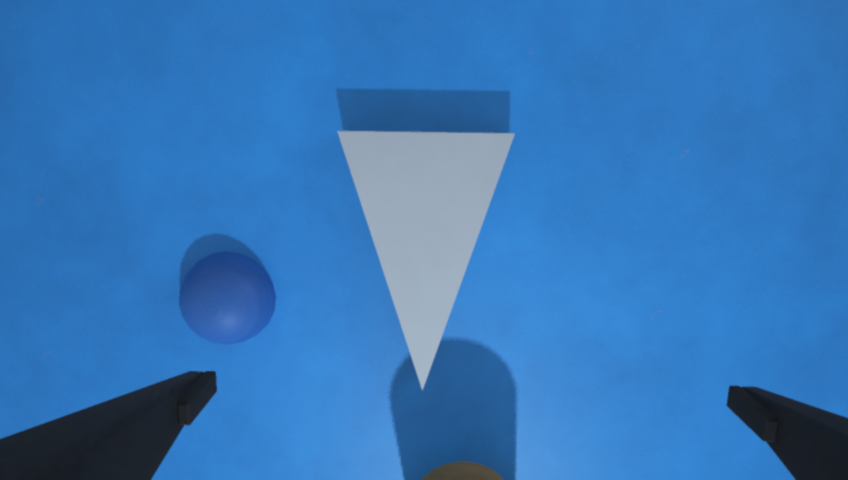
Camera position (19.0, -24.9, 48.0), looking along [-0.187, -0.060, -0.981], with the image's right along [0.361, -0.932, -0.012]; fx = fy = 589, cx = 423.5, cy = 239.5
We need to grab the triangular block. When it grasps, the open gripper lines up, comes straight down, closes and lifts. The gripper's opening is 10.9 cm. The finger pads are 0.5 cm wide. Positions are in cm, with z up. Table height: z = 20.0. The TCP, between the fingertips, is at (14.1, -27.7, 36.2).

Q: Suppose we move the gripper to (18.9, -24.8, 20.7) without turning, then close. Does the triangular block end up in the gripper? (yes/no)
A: no

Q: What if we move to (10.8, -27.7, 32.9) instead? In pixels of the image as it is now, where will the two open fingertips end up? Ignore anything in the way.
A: (225, 431) and (614, 442)

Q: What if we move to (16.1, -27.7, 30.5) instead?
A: (303, 243) and (664, 252)

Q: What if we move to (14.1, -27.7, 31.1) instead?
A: (278, 307) and (642, 317)
